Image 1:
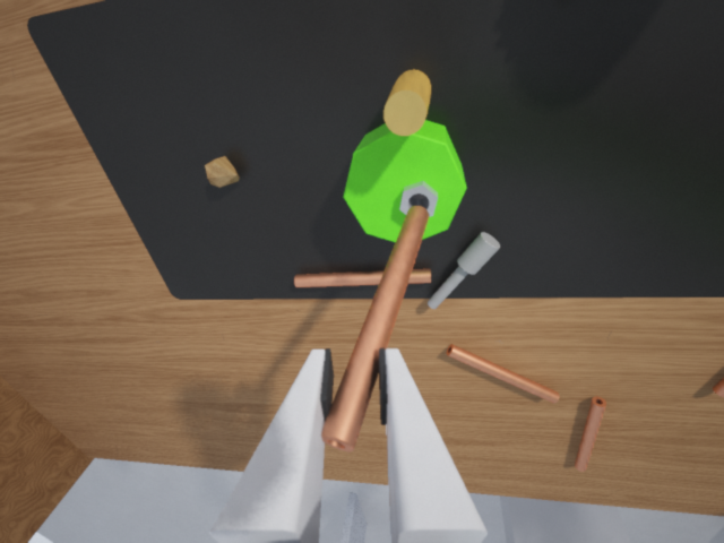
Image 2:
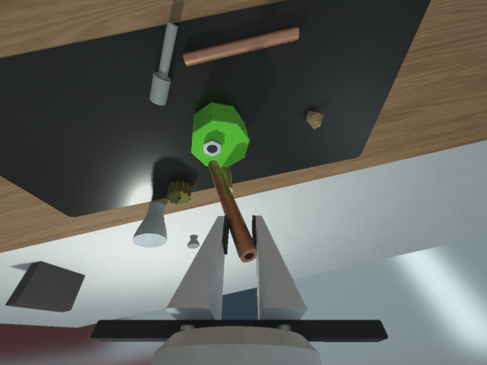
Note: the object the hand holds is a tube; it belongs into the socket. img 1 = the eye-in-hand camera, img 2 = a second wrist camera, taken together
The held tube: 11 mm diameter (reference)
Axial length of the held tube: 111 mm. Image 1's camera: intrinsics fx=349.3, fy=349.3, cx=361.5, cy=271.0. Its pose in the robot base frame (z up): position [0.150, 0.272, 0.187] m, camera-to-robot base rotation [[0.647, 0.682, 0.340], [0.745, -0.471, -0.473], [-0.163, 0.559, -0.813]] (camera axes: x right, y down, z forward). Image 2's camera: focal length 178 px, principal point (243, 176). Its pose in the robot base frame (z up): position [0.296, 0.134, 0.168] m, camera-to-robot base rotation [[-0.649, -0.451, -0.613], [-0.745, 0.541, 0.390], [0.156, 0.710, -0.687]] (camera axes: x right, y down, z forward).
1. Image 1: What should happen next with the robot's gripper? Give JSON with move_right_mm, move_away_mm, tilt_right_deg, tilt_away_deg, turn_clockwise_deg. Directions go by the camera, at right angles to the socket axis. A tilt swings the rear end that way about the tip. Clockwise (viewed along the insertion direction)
{"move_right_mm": -0.3, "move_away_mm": 3.8, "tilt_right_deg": 10, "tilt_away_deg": -14, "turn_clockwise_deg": 0}
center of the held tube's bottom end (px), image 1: (418, 214)
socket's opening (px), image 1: (418, 203)
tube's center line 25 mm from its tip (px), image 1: (405, 249)
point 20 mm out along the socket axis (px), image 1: (417, 219)
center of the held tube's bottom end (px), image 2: (213, 164)
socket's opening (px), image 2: (212, 149)
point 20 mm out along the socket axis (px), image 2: (212, 160)
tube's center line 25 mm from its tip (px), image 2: (218, 177)
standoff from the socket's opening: 2.24 cm
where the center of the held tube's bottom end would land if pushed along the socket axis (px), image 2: (212, 151)
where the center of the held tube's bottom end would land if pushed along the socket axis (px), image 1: (419, 197)
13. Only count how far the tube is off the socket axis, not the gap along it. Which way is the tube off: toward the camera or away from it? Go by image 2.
Away from the camera, 3.8 mm.
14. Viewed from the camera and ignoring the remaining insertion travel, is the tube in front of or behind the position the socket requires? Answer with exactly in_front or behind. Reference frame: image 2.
behind
